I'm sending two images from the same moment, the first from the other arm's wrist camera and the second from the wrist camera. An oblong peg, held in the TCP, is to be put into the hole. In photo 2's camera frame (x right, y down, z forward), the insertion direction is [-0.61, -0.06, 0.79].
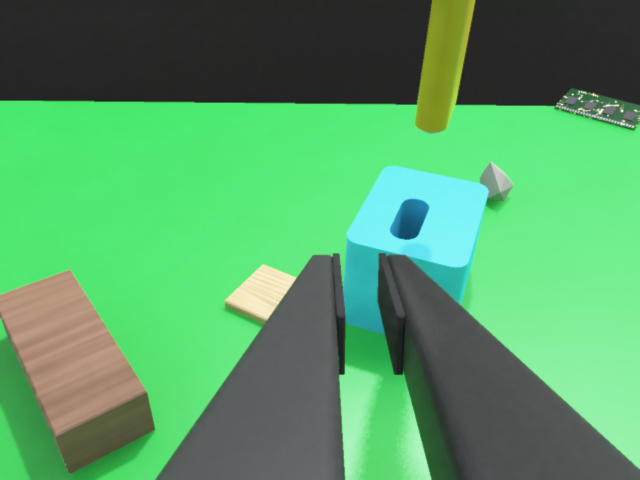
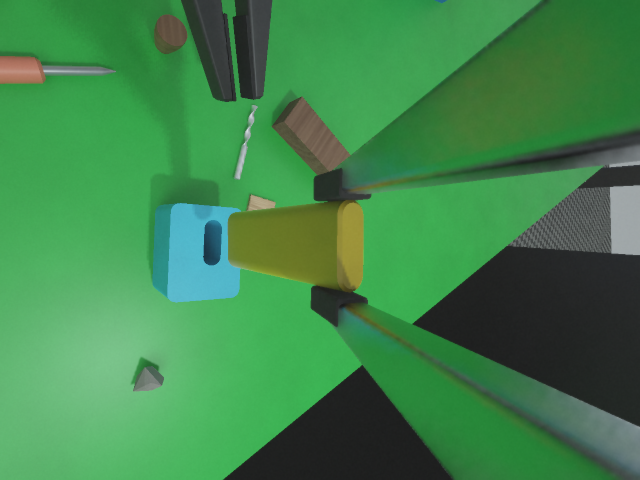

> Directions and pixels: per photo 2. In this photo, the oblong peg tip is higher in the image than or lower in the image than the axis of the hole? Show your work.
Leading end at (236, 239), hole at (212, 242)
Gap along the axis ≈ 51.0 mm
Pushed straight in, it lands at (206, 235)
Its miss has a component of 6.5 px toward the top of the picture
Scale that way ≈ 1.45 px/mm
Offset = 6.5 / 1.45 = 4.5 mm
Answer: higher
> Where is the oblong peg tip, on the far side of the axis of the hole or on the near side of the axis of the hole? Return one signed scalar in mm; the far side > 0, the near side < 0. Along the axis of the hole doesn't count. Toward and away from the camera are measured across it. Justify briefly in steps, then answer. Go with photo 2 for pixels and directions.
Photo 2: leading end at (236, 239), hole at (212, 242)
Photo 1: leading end at (435, 115), hole at (410, 218)
Let g be the gap along the axis, d the offset away from photo 2's camera, and s the offset downward in photo 2
s ≈ -4.5 mm
In photo 2 it looks 12.5 mm out along the axis: 0.34 g + 0.94 d + 0.02 s = 12.5
In photo 1 it looks 38.7 mm out along the axis: 0.82 g + 0.17 d + 0.54 s = 38.7
Solving: g = 51.2 mm, d = -5.1 mm
Answer: -5.1
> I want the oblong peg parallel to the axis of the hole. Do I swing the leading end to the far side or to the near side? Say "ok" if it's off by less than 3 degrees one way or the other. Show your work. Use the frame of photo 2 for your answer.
Leading end at (236, 239)
50 mm back along its center line: (281, 242)
If it were straight, that would be at (282, 246)
The difference has a component of 2.2 px to the near side
At about 1.92 px/mm, that's 2.2 / 1.92 = 1.1 mm
Its rear end leans asin(1.1 / 50) = 1° that way, so its leading end points to the far side
Answer: ok
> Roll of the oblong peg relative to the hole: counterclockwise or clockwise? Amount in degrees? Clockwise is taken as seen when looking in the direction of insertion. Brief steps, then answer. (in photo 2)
Across its leading end, its midline runs from (236, 214) to (237, 264)
Matched to the hole, that would run from (237, 214) to (236, 264)
So it's rolled about 2° counterclockwise
Answer: 2 degrees counterclockwise
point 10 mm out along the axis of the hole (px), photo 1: (412, 198)
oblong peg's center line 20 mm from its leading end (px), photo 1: (443, 63)
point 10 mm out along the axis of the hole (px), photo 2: (217, 243)
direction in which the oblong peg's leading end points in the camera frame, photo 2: [-0.59, -0.02, 0.80]
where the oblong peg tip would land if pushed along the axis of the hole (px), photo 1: (417, 227)
